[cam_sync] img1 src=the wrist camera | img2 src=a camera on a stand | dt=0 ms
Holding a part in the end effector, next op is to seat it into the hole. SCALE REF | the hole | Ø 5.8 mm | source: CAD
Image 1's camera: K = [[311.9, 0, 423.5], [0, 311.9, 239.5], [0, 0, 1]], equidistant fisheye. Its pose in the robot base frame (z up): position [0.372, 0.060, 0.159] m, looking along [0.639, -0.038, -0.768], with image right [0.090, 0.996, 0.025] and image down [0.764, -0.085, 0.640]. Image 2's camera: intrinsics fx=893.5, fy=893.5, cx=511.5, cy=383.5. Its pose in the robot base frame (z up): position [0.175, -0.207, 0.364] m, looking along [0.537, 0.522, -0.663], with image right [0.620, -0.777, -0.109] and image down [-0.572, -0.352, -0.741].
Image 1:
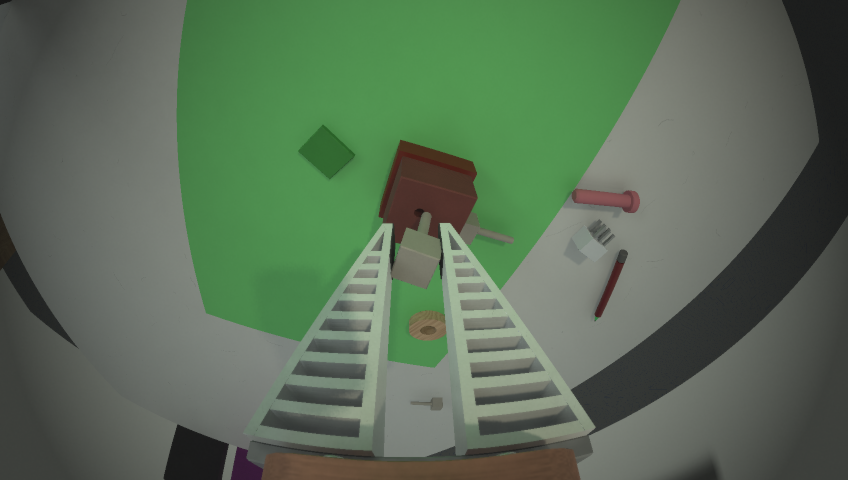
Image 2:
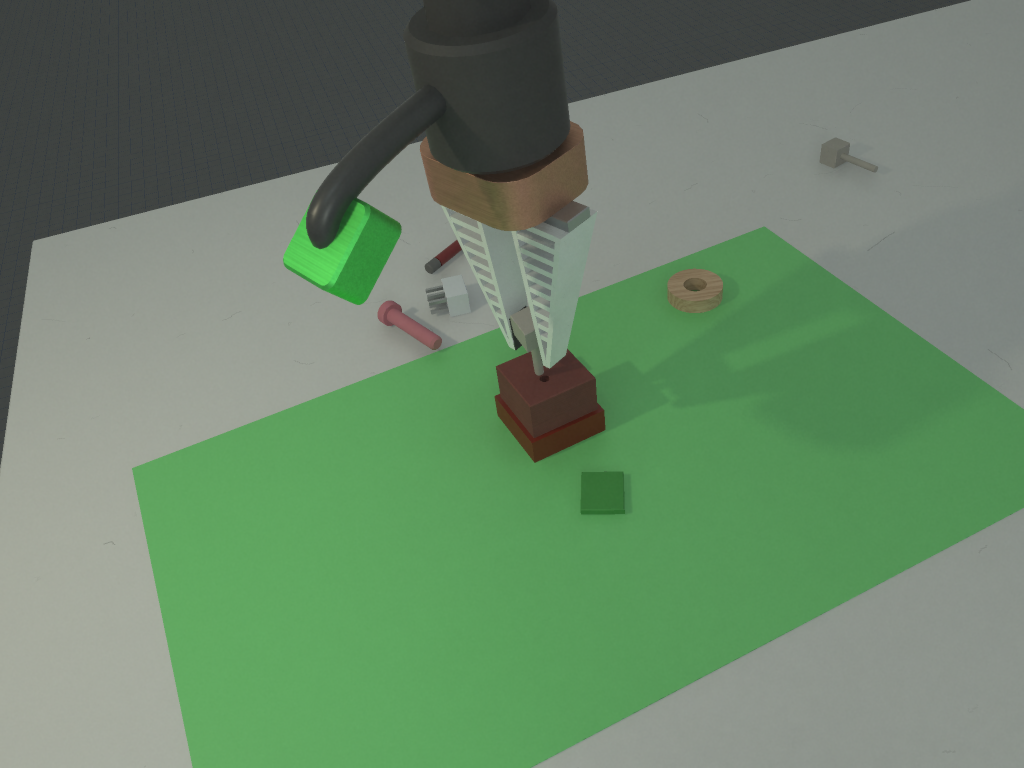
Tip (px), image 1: x=426, y=216
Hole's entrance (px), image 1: x=419, y=213
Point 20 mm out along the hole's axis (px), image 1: x=420, y=236
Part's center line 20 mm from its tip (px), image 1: x=422, y=234
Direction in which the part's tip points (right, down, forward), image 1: [0.11, -0.50, 0.86]
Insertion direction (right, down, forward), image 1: [-0.03, -0.64, 0.77]
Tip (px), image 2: x=539, y=371
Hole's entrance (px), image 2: x=544, y=378
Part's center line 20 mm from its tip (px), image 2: x=535, y=350
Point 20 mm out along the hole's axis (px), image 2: x=541, y=352
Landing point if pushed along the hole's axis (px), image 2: x=539, y=376
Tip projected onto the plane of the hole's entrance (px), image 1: x=426, y=212

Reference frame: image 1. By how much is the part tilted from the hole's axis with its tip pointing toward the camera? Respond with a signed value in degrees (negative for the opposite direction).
-9.8

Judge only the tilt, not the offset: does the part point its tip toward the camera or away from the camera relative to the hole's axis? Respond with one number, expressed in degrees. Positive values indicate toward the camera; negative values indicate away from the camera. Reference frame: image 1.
-9.8

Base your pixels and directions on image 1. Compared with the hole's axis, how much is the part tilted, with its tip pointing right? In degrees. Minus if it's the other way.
7.6

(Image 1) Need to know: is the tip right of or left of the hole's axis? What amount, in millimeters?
Right, 4 mm
